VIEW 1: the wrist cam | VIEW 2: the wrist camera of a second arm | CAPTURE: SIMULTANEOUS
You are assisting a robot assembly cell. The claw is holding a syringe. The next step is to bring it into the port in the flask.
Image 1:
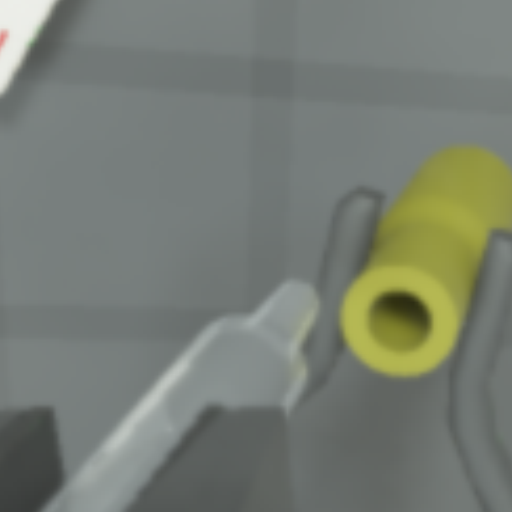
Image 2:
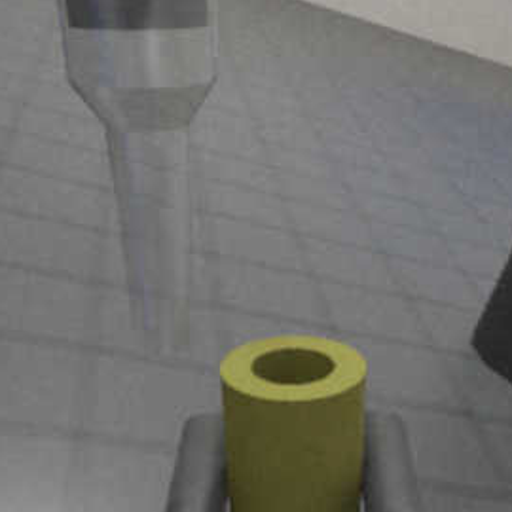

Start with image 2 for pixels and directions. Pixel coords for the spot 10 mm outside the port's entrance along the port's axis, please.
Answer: [291, 250]
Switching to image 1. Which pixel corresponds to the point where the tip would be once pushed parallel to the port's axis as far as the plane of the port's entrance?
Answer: [302, 295]
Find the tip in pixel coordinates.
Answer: [297, 303]
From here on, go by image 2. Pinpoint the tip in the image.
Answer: [165, 341]
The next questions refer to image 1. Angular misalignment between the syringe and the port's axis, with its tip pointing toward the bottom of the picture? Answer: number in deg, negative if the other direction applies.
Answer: 0
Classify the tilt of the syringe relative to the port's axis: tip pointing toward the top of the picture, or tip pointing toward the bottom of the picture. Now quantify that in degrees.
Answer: 0°
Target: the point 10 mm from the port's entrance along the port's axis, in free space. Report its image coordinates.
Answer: [382, 353]
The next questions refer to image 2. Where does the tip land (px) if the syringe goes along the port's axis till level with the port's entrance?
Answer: [168, 369]
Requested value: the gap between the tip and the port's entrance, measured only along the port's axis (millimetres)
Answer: 2.5
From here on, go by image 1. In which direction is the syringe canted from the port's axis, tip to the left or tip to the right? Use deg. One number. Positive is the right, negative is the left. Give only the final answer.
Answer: -1
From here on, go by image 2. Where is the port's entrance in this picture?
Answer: [292, 365]
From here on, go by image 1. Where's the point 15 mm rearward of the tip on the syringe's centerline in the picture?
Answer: [261, 350]
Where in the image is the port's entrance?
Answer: [399, 321]
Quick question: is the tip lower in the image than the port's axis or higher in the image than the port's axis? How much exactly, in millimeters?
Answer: 2.9 mm higher
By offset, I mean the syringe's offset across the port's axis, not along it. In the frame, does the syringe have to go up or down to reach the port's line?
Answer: It has to go down in the frame.
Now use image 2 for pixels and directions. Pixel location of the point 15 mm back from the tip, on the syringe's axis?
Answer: [149, 152]
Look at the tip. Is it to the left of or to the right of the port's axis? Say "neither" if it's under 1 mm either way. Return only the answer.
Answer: left
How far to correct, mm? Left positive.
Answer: -10.6 mm
